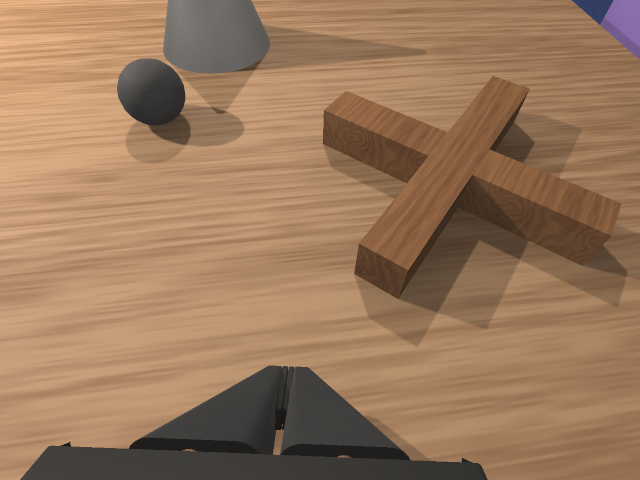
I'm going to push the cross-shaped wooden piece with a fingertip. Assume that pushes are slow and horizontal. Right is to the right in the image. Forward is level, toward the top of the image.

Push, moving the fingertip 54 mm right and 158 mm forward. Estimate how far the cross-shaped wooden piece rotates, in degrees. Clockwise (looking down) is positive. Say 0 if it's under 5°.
41

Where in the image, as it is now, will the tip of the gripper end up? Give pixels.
(390, 115)

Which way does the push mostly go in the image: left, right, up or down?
up

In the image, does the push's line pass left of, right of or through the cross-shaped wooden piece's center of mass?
Left of it

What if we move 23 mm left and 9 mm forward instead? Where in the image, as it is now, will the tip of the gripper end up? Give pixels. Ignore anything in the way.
(228, 352)

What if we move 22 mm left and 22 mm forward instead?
(236, 321)
